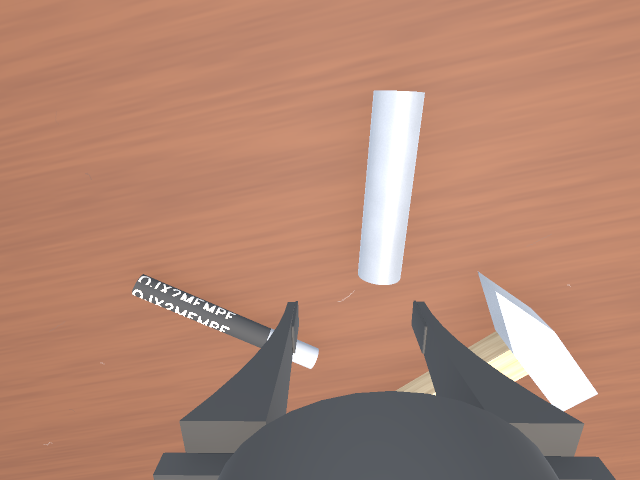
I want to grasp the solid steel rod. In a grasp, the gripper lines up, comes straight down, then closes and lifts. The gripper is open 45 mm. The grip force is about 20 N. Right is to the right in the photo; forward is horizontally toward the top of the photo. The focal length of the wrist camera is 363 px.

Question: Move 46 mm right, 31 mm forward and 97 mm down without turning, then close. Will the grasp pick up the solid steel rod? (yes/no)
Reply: no

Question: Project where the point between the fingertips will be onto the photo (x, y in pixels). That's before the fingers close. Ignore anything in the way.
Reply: (421, 185)

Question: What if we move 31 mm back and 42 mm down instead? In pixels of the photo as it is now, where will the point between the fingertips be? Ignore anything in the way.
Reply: (348, 321)

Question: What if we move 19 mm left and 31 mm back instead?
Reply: (308, 375)

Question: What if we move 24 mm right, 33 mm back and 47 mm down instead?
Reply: (391, 320)

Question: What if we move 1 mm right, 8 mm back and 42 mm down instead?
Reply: (351, 282)
